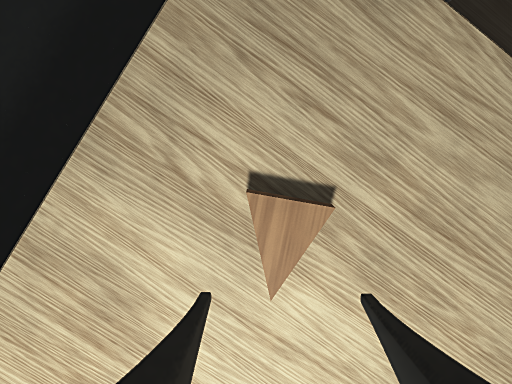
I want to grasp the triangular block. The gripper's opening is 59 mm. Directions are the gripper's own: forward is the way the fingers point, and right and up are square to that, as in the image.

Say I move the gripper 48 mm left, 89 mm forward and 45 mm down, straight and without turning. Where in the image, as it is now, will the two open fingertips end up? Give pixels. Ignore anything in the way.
(161, 294) and (248, 295)

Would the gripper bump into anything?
No.

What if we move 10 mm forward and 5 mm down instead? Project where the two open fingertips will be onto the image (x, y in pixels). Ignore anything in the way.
(214, 295) and (352, 296)

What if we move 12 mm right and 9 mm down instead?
(242, 317) and (390, 319)
